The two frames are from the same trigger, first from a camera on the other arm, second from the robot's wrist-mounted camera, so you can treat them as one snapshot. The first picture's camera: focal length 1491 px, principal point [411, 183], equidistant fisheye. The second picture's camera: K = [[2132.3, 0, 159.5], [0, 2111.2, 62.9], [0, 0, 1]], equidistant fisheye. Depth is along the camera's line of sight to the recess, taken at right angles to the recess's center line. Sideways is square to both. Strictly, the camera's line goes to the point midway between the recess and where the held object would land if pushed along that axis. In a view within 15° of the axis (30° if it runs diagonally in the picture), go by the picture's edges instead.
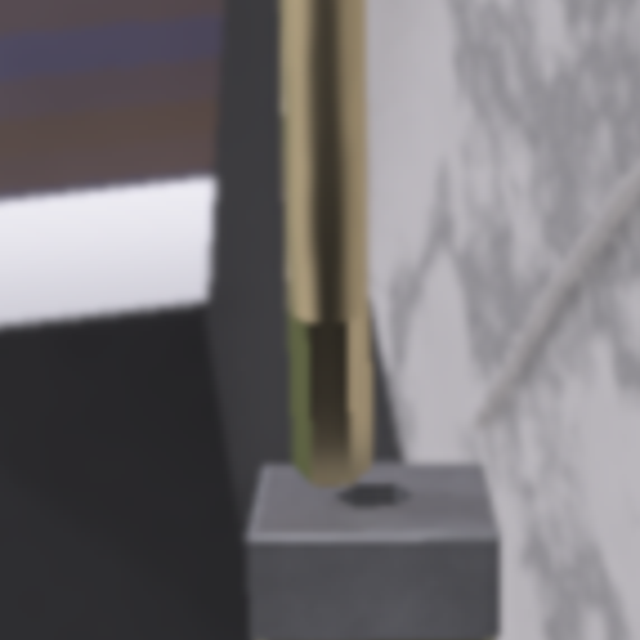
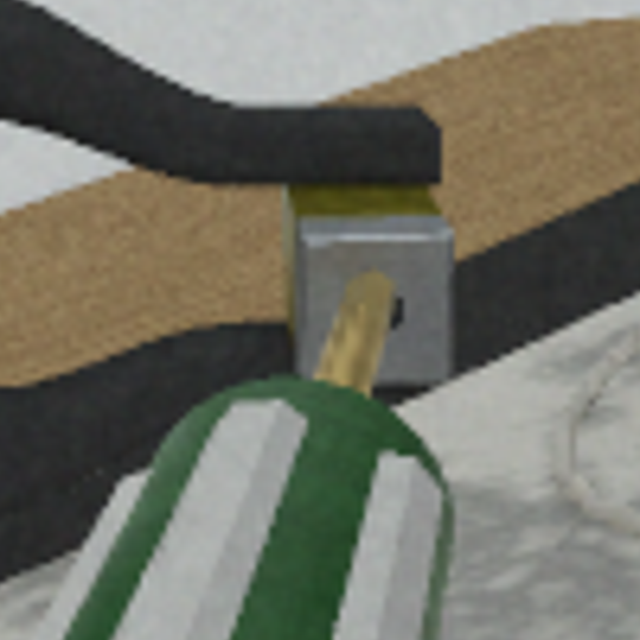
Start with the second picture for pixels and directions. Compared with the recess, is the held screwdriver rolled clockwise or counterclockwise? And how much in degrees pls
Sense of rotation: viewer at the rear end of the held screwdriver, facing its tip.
Unclear from this view: somewhere between 24° clockwise and 6° counterclockwise. A closer look or another angle would help.
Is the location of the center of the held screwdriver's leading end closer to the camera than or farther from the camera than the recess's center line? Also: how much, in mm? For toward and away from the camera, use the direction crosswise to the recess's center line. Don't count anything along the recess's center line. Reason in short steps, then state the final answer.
The second picture: tip at [372, 291], recess at [378, 311]
The first picture: tip at [332, 472], recess at [374, 495]
Let g be the gap along the axis, d the offset away from the second picture's camera, and s the offset to the right in the second picture
s ≈ 0.2 mm
In the second picture it looks -1.7 mm out along the axis: 0.32 g + 0.95 d = -1.7
In the first picture it looks 1.3 mm out along the axis: 0.95 g + 0.11 d + 0.3 s = 1.3
Solving: g = 1.6 mm, d = -2.3 mm
Final answer: 2.3 mm closer
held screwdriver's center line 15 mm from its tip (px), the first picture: [327, 217]
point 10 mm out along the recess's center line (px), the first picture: [372, 321]
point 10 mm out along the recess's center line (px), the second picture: [392, 348]
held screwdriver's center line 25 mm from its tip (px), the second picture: [340, 392]
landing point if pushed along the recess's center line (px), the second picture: [370, 286]
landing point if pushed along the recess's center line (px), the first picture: [333, 499]
